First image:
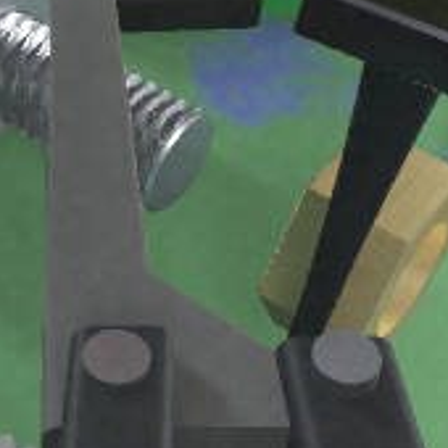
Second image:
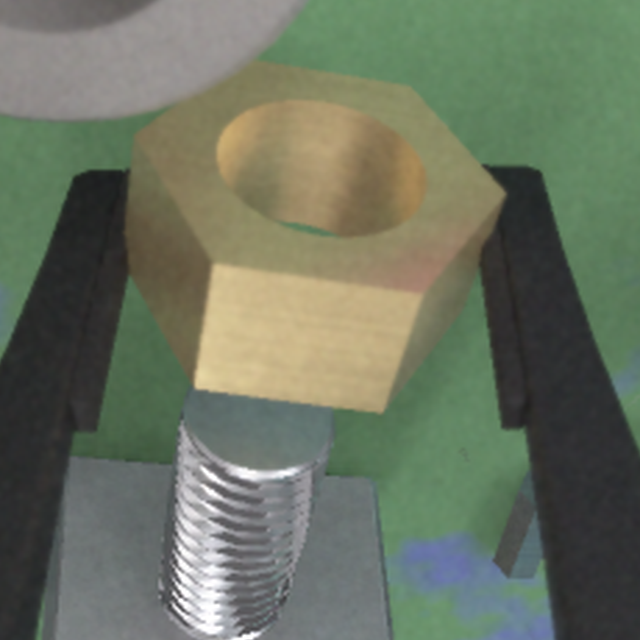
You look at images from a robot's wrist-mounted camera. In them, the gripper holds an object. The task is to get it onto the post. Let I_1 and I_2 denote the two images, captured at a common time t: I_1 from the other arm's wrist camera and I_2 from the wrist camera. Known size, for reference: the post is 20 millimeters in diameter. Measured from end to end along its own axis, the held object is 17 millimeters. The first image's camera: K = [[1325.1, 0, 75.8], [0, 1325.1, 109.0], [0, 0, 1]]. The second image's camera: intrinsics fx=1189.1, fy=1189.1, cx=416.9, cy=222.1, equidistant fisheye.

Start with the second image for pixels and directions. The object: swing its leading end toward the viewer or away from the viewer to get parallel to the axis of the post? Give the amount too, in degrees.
0 degrees
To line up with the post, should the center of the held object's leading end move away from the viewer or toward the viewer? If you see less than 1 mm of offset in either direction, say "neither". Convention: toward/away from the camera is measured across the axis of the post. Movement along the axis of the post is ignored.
away
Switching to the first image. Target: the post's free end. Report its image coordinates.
(182, 164)
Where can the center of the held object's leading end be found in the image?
(318, 224)
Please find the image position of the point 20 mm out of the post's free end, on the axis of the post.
(281, 221)
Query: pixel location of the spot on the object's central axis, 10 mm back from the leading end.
(373, 256)
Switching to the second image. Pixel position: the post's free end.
(259, 412)
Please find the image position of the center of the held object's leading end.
(294, 287)
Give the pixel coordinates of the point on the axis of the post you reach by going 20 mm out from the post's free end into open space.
(284, 301)
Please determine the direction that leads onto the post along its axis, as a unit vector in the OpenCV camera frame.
[-0.23, 0.74, 0.63]
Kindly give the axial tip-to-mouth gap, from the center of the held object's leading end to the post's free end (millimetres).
26.3
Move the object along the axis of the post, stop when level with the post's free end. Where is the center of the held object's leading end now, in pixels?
(259, 438)
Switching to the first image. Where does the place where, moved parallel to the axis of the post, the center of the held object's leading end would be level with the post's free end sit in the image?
(184, 147)
